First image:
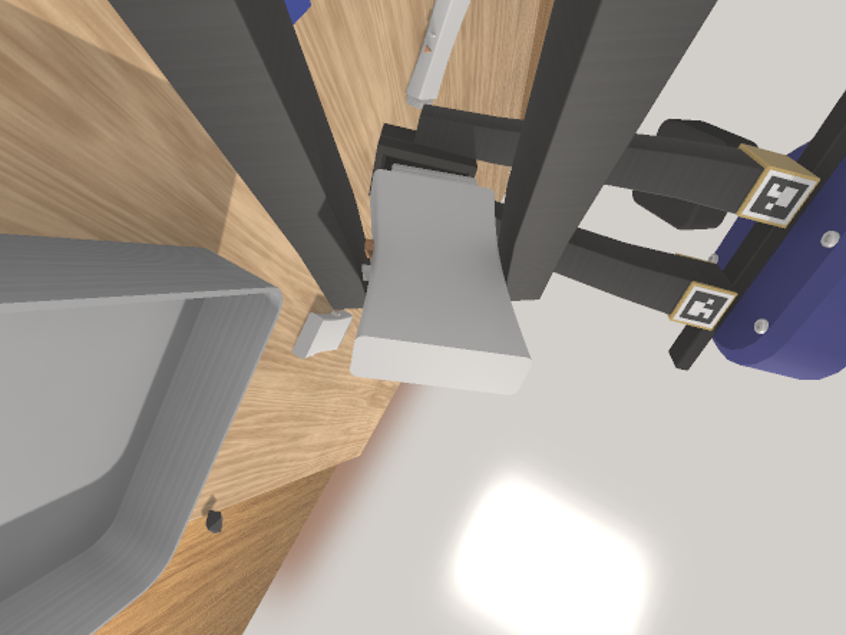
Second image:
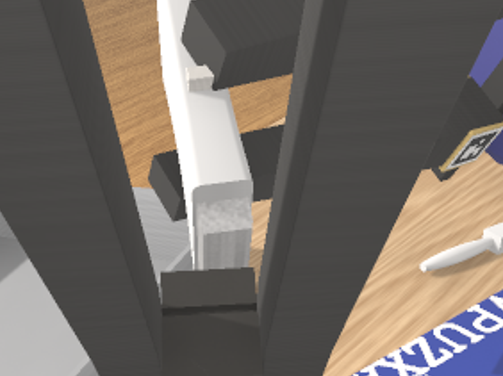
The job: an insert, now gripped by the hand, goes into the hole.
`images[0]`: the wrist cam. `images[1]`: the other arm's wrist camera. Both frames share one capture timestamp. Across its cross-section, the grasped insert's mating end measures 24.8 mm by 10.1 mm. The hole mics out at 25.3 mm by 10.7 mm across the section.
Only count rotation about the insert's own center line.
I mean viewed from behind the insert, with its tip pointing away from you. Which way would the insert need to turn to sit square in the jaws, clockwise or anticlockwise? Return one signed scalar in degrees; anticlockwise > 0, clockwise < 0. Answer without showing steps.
+15

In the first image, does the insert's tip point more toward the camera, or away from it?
away

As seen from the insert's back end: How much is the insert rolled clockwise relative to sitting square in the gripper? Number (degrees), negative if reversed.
+15

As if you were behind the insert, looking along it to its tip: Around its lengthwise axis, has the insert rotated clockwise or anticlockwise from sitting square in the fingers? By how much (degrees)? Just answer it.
15° clockwise
